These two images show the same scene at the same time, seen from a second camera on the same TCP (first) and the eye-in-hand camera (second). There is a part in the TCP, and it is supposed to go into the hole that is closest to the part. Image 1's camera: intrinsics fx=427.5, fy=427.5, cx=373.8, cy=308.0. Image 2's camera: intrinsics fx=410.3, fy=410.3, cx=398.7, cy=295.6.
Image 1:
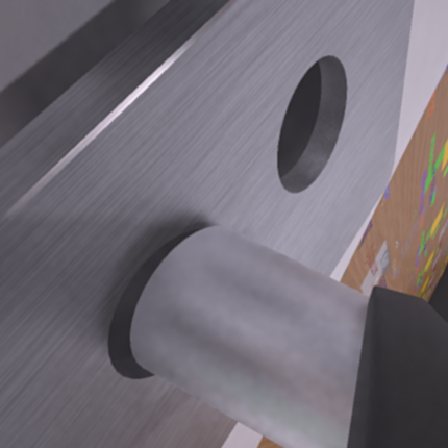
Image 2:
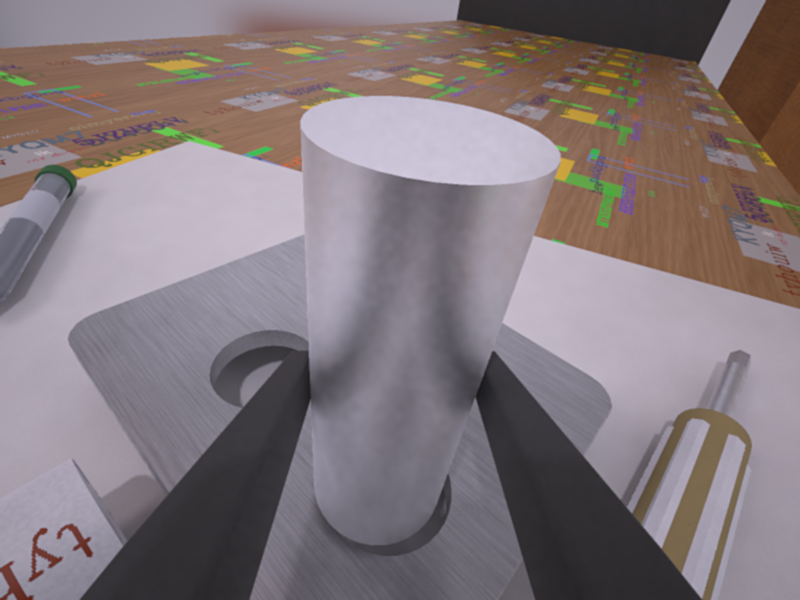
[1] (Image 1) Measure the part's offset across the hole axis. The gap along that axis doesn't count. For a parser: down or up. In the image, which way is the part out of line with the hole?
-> up

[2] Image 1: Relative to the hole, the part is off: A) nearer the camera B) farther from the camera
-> A
